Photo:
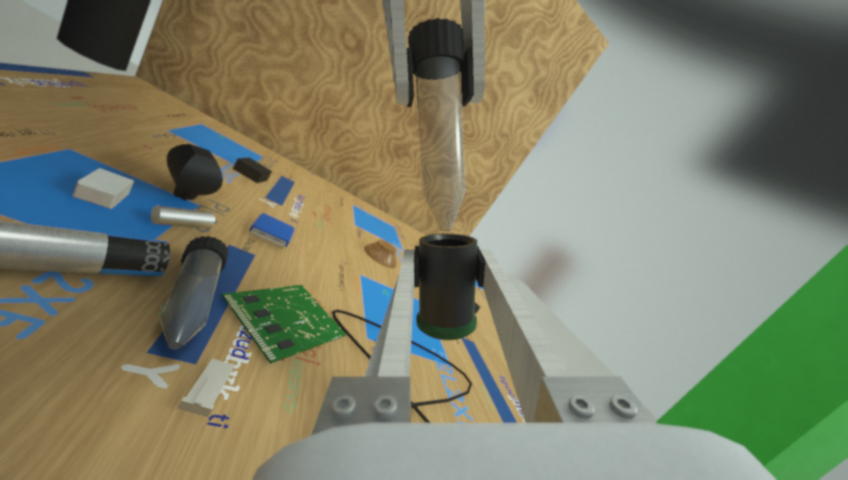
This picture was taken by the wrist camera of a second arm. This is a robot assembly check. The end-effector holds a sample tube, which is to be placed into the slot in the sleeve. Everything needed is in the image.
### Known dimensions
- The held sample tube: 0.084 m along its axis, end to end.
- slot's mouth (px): [447, 239]
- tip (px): [445, 230]
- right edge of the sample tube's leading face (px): [451, 230]
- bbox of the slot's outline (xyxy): [427, 235, 469, 245]
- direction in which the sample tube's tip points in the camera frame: [0.06, 0.99, 0.09]
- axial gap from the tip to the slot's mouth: 5.6 mm
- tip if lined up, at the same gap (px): [448, 228]

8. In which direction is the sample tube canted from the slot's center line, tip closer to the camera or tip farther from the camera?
closer

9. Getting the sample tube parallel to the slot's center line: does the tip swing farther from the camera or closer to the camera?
farther

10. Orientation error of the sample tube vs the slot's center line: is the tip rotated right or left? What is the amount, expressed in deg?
4° right

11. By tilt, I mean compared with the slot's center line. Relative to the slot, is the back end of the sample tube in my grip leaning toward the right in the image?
No

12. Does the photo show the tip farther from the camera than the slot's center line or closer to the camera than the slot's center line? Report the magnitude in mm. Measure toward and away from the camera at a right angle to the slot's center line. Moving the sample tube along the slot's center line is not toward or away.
4.9 mm closer

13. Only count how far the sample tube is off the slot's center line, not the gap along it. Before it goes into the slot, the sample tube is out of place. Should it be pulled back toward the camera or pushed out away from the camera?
Pushed out
